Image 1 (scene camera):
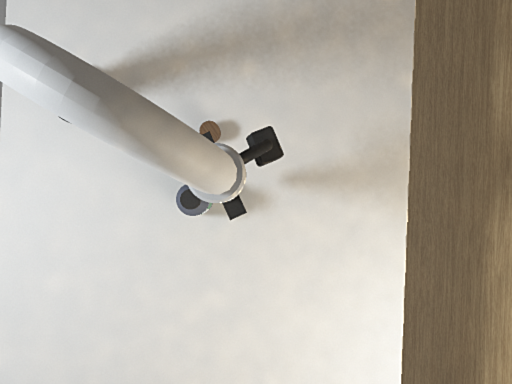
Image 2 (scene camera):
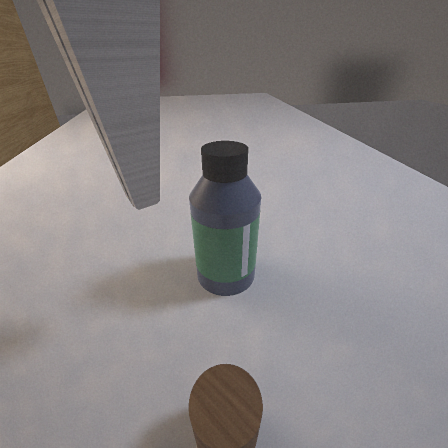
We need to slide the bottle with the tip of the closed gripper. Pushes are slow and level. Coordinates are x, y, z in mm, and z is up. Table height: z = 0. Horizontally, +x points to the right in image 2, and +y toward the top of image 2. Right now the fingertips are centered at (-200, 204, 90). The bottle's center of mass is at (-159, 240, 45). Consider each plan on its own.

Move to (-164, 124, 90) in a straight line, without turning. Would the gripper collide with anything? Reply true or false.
false

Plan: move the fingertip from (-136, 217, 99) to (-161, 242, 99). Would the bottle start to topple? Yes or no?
Yes
